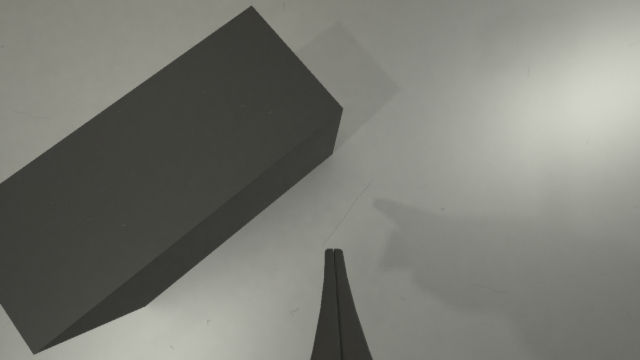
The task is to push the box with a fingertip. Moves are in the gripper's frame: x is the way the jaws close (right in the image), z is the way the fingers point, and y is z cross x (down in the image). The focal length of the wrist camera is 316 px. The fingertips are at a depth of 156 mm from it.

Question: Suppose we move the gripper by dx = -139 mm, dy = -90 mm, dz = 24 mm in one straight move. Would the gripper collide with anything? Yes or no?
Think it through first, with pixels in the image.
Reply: Path of the gripper's tip: (333, 251) to (1, 40)
Height above the table: 58 mm to 97 mm
After 48 mm, a finger hits the box at (243, 196).
Answer: Yes

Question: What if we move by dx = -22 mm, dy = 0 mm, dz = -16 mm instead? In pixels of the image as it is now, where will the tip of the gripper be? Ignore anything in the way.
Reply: (286, 276)

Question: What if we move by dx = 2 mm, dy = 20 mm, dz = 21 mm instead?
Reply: (333, 252)

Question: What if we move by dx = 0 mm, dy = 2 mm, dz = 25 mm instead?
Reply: (331, 224)

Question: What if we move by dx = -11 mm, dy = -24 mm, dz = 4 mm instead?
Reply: (312, 206)

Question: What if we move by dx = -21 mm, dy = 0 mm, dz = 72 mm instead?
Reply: (298, 179)

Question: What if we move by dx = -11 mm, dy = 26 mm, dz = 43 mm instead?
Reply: (311, 235)

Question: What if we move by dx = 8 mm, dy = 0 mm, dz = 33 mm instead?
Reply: (344, 213)
